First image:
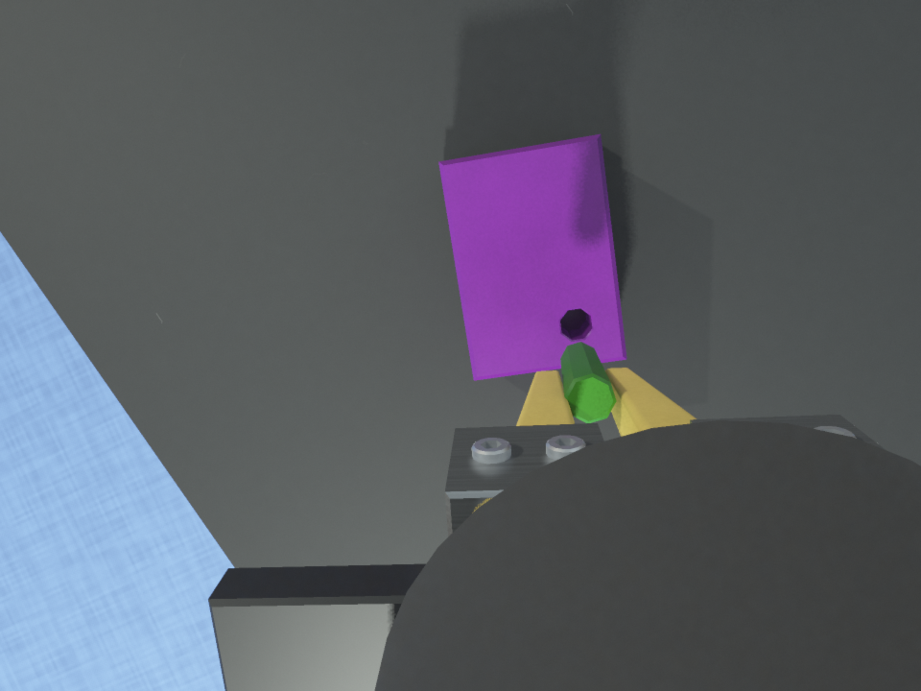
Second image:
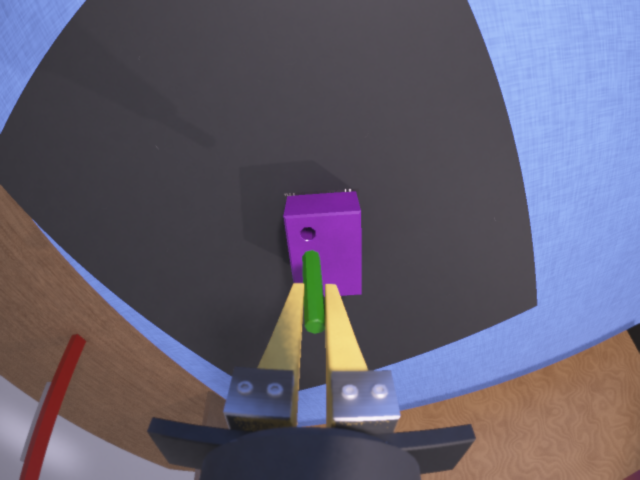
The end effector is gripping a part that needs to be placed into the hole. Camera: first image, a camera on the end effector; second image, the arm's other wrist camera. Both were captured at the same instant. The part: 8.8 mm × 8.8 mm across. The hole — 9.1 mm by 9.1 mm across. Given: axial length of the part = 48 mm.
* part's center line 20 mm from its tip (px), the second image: (312, 282)

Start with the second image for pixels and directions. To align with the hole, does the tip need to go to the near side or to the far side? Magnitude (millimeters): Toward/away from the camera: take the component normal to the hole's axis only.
far side, 4 mm

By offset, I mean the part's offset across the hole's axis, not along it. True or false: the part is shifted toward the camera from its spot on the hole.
True
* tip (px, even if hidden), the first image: (579, 359)
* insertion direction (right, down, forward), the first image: [0.07, -0.20, 0.98]
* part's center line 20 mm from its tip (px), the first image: (583, 373)
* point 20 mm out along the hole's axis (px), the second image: (307, 252)

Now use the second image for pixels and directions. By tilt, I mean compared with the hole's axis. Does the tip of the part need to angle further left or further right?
Further right
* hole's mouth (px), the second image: (308, 234)
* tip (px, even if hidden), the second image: (311, 256)
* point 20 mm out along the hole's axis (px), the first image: (583, 337)
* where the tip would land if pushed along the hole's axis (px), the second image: (311, 228)

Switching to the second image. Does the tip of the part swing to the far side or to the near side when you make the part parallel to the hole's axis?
far side

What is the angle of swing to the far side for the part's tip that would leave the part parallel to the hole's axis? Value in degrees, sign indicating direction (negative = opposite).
4
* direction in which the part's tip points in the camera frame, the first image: [0.13, -0.13, 0.98]
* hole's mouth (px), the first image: (576, 324)
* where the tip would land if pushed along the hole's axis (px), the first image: (568, 337)
